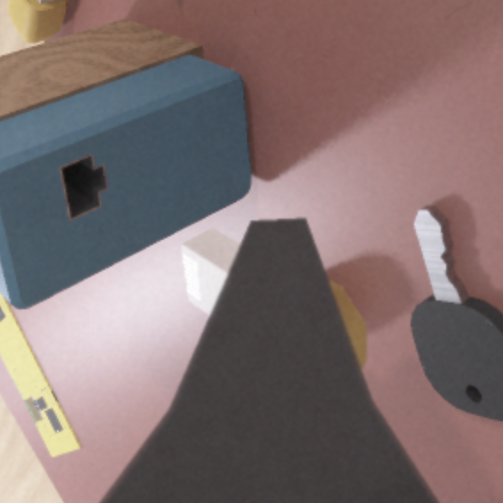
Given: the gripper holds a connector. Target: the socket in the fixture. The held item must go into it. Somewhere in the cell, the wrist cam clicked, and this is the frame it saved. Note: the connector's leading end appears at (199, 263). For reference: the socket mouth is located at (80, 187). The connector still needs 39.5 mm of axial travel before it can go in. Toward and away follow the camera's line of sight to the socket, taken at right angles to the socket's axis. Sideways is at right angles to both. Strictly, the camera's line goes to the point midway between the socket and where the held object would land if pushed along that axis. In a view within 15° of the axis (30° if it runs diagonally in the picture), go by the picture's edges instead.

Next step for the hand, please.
It's lined up and straight, so slide it straight in.
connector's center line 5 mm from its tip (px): (217, 275)
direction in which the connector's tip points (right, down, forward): [-0.69, -0.27, 0.67]
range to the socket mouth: 17.2 cm
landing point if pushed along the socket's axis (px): (81, 187)
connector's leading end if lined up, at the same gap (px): (199, 263)
